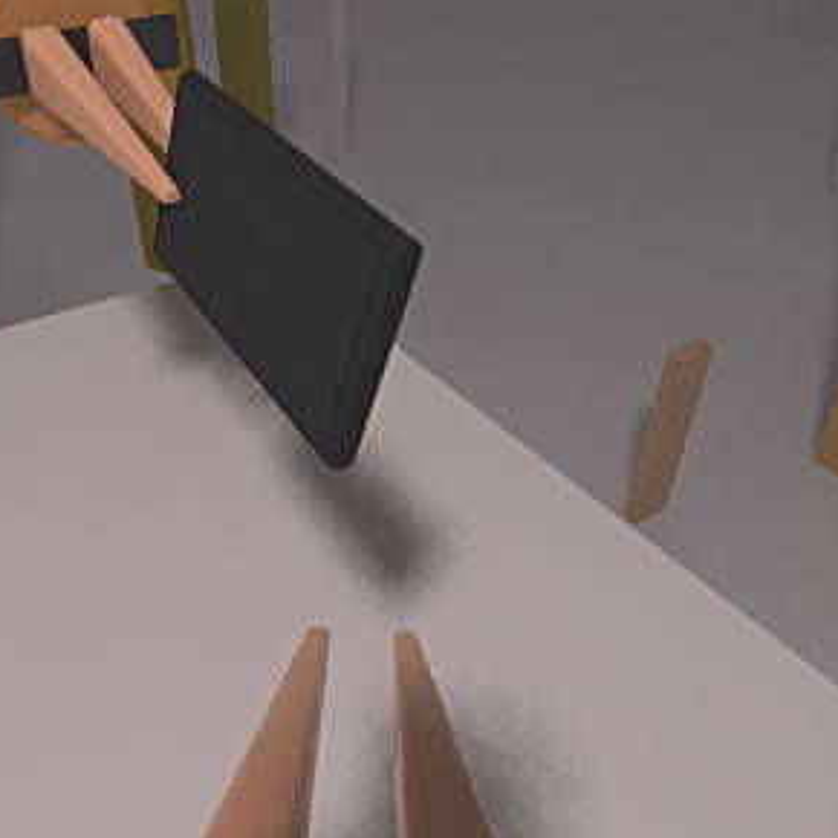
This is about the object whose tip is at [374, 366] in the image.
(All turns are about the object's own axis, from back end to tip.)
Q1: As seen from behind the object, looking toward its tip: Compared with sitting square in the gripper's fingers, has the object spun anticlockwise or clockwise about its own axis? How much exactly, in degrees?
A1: Anticlockwise, 16.8 degrees
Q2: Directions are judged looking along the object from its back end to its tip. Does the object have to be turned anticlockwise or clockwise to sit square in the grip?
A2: Clockwise
